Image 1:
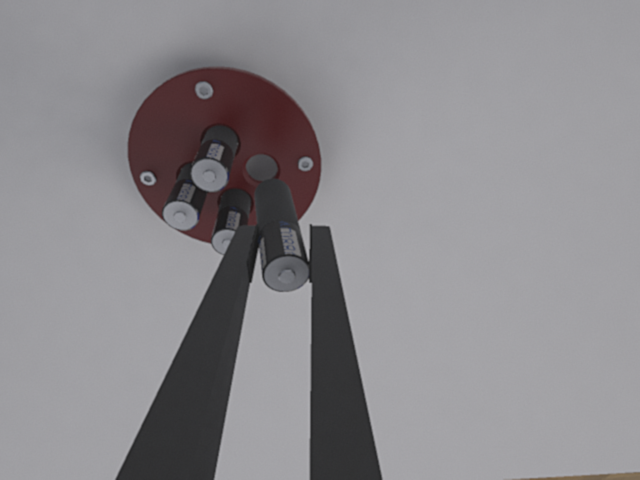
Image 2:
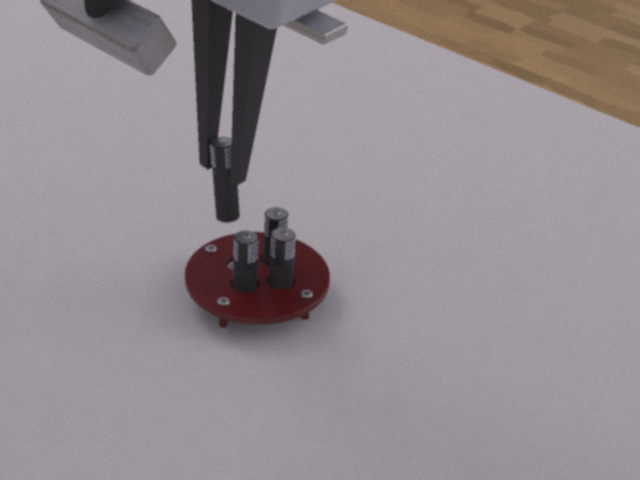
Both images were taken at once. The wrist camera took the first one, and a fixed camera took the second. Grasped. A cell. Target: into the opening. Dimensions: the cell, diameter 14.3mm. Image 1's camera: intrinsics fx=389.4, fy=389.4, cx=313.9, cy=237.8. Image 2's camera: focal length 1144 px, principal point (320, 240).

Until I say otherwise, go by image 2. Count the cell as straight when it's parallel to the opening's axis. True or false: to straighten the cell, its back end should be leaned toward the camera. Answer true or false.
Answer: true
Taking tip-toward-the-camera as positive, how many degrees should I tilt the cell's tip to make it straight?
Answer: -4 degrees
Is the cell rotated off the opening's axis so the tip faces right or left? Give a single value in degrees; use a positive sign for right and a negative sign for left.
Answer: 4
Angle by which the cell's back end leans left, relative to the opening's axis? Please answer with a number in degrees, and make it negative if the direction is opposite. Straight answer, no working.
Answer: 4
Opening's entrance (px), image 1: (261, 170)
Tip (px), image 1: (272, 194)
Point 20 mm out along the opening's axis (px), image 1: (259, 190)
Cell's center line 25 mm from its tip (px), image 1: (278, 228)
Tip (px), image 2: (228, 217)
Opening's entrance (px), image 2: (239, 261)
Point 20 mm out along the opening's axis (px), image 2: (239, 234)
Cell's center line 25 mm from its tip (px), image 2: (225, 180)
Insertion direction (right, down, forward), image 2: [-0.06, 0.82, 0.57]
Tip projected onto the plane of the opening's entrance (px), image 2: (227, 260)
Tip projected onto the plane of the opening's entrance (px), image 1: (273, 161)
